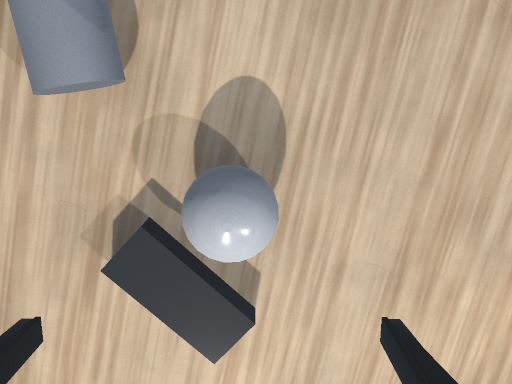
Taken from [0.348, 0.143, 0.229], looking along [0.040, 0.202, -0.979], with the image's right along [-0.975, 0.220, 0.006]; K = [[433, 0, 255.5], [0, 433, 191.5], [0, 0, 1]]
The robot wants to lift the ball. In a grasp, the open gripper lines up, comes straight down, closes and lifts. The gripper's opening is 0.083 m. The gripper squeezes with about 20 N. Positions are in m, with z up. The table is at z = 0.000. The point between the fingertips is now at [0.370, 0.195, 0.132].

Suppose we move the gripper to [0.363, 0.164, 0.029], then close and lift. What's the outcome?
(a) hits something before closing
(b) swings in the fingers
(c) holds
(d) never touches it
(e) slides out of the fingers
d

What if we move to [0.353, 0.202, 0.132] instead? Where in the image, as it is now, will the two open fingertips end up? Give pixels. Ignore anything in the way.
[119, 341] and [454, 341]

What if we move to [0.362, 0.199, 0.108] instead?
[111, 293] and [386, 293]
